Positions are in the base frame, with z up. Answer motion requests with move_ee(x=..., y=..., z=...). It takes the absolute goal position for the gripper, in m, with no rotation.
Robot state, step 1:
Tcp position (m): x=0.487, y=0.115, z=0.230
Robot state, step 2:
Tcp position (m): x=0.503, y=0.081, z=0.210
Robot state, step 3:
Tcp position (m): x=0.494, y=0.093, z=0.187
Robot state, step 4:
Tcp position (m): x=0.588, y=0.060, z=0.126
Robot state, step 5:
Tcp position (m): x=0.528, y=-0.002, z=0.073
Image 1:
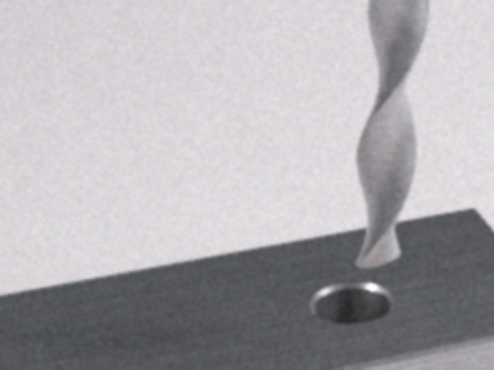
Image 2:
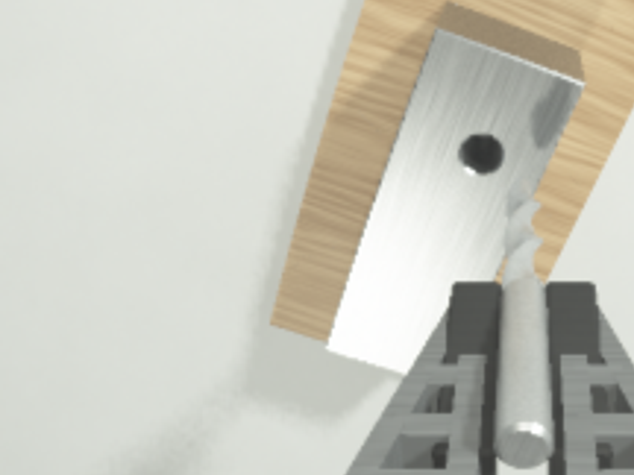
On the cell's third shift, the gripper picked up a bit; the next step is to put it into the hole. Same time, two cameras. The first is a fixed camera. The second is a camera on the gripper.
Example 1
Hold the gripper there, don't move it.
move_ee(x=0.528, y=-0.002, z=0.073)
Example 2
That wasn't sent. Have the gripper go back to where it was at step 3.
move_ee(x=0.494, y=0.093, z=0.187)
